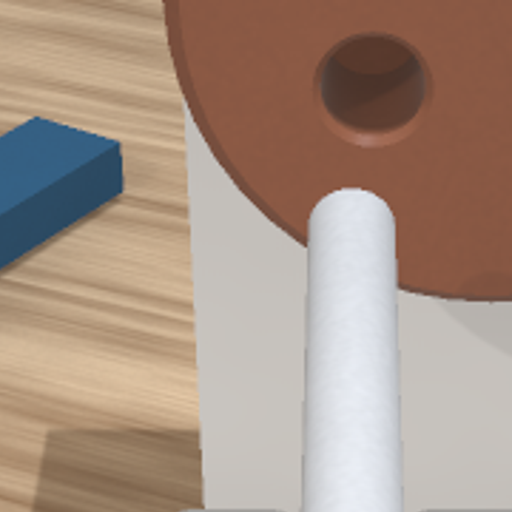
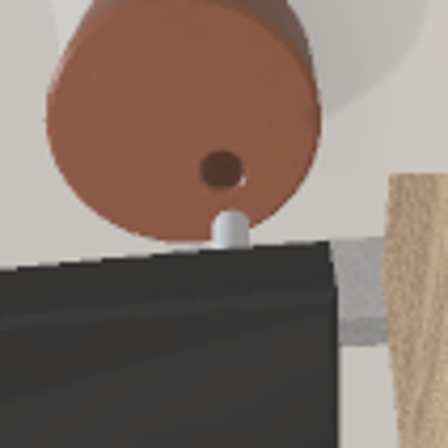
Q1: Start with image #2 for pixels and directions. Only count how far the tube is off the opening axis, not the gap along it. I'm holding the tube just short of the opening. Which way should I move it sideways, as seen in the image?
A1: Left.
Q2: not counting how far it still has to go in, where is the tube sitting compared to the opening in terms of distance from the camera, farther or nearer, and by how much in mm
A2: farther, 1 mm
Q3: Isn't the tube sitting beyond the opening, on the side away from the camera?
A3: Yes
